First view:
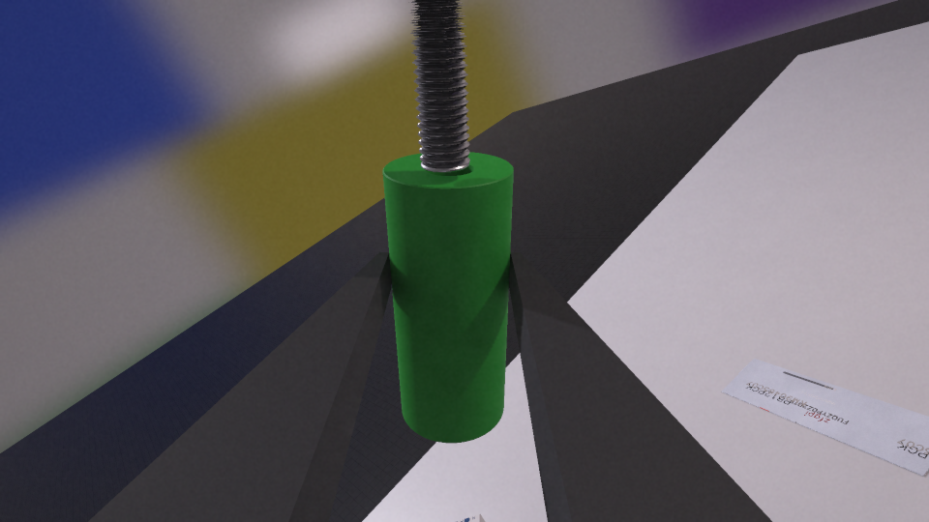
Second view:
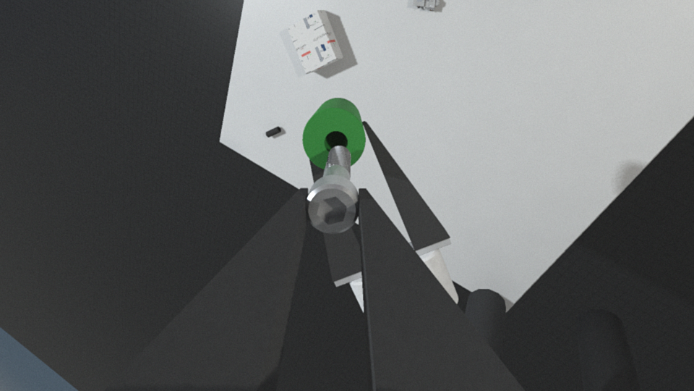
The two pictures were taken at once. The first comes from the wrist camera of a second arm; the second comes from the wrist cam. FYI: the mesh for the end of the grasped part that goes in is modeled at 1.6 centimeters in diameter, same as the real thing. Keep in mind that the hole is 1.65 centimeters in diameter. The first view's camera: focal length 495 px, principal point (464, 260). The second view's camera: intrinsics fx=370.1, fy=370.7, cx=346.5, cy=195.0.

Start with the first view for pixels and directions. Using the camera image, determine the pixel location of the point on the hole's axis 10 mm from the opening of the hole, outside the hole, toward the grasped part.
(449, 138)
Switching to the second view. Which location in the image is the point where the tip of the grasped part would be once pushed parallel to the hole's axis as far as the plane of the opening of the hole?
(339, 155)
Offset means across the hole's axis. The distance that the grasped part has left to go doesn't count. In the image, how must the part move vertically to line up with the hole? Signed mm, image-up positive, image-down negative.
+8.8 mm
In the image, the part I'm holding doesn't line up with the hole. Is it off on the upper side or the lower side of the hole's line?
lower
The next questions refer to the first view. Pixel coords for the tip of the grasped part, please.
(445, 165)
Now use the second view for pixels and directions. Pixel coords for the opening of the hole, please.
(336, 142)
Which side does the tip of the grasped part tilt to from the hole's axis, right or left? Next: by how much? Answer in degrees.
Right, 1 degree
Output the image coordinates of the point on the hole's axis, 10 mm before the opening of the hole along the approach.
(335, 145)
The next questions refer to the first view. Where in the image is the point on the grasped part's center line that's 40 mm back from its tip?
(438, 25)
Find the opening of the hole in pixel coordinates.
(450, 168)
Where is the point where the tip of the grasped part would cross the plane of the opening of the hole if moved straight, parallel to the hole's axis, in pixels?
(445, 176)
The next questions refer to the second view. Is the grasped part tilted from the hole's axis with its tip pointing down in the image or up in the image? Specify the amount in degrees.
Up, 2 degrees
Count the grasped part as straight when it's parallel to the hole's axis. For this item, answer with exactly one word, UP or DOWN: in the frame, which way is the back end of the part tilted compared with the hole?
DOWN
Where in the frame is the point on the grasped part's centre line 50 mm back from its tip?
(336, 179)
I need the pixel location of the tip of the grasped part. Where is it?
(339, 156)
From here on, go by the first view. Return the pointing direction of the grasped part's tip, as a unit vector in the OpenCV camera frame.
[0.03, 0.88, 0.48]
